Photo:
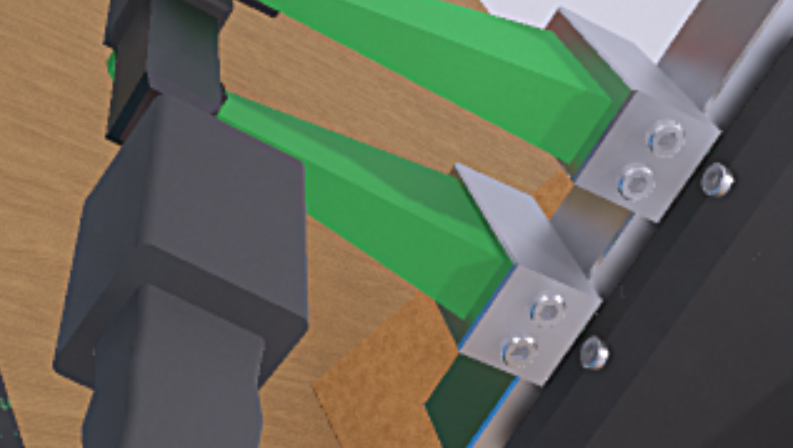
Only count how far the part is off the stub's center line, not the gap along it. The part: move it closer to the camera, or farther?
Farther
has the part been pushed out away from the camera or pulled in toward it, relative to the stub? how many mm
pulled in toward the camera, 3 mm
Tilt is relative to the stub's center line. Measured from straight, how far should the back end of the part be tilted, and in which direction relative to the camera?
10.9°, toward the camera
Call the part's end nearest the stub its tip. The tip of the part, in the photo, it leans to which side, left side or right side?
right
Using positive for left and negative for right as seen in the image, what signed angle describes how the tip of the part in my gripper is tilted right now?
-2.8°
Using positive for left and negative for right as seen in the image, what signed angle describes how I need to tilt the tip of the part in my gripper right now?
2.8°
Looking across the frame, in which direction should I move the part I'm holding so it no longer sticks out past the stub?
To the left.
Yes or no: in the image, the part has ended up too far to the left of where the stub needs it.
No
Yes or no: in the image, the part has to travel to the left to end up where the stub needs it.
Yes
